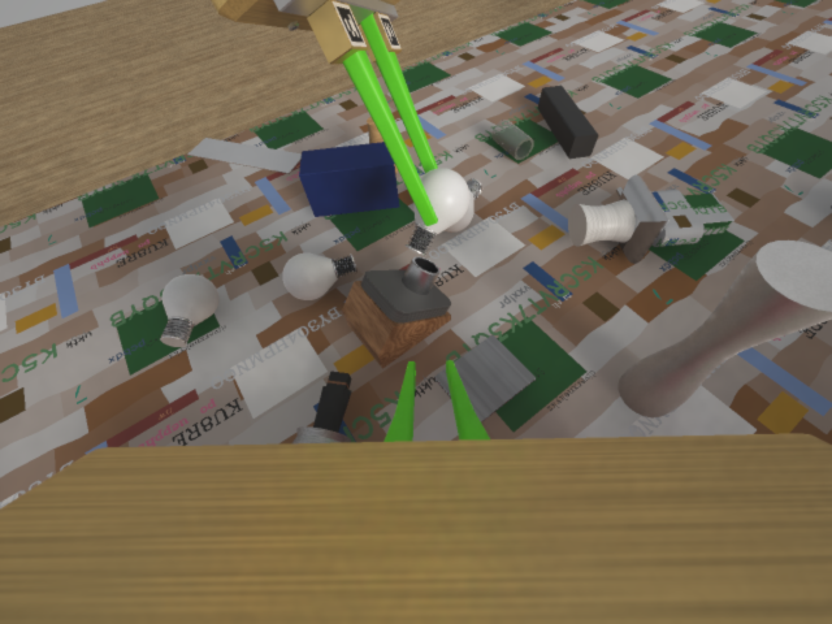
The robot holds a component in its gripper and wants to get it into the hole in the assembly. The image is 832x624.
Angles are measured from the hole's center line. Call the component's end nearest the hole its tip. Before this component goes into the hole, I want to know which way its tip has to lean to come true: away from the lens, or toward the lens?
Away from the lens
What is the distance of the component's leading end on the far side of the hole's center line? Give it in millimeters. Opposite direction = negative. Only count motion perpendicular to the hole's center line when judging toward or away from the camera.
-3.6
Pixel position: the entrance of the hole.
(426, 265)
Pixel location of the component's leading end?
(415, 251)
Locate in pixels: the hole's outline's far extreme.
(428, 260)
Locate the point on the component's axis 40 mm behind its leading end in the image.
(447, 185)
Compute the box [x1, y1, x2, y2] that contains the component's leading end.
[404, 246, 426, 256]
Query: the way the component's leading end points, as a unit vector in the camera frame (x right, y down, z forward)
[-0.44, 0.88, 0.17]
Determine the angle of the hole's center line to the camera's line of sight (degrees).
67 degrees
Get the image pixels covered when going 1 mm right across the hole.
1.7
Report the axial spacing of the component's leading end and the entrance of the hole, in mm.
5.8 mm
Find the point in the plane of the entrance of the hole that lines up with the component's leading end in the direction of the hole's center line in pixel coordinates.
(411, 259)
